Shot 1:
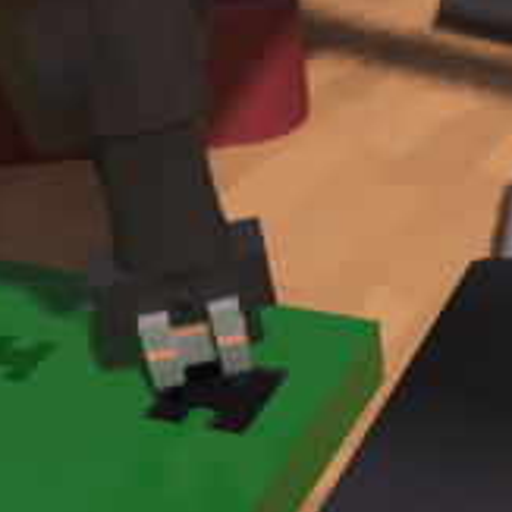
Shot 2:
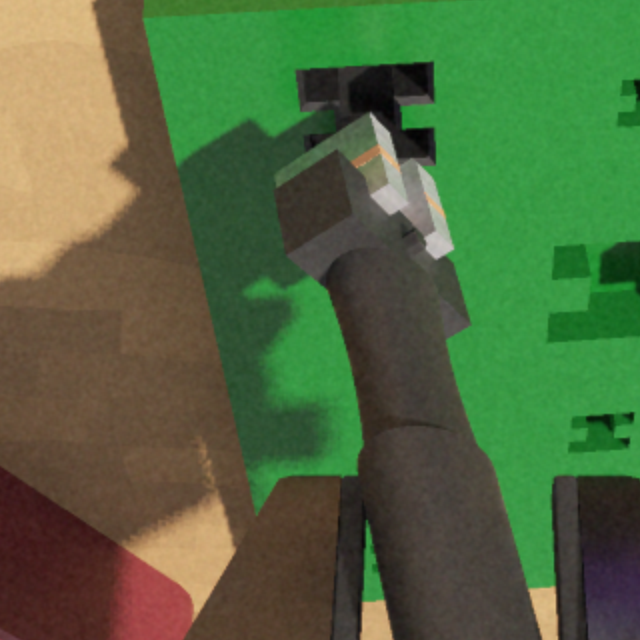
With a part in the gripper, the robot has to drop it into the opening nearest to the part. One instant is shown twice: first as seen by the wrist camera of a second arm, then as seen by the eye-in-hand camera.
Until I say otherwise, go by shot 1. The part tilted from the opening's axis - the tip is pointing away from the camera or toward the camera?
away
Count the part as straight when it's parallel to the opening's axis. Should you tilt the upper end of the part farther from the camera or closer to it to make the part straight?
farther
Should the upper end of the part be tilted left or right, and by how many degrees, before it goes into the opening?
Right, 4 degrees
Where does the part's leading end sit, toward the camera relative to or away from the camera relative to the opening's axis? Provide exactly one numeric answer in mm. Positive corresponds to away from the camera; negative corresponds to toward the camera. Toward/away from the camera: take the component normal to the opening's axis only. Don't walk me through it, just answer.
3
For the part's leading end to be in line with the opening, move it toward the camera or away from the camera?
toward
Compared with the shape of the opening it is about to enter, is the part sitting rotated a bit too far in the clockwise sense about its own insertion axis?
No
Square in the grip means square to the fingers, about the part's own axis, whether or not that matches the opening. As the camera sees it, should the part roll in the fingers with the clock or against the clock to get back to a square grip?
with the clock
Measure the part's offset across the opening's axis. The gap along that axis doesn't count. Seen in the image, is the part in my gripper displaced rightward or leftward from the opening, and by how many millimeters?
Leftward, 1 mm
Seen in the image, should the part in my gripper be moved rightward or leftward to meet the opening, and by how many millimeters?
Rightward, 1 mm
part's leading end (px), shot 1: (200, 350)
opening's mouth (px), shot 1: (217, 393)
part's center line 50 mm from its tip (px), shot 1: (125, 60)
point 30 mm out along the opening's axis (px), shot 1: (190, 218)
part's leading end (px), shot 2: (354, 173)
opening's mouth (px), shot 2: (368, 119)
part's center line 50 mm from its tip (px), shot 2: (443, 535)
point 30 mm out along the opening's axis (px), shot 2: (383, 313)
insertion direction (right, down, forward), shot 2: [-0.09, -0.81, 0.58]
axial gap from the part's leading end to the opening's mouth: 6 mm
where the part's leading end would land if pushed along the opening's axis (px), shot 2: (352, 139)
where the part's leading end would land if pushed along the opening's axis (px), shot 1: (205, 381)
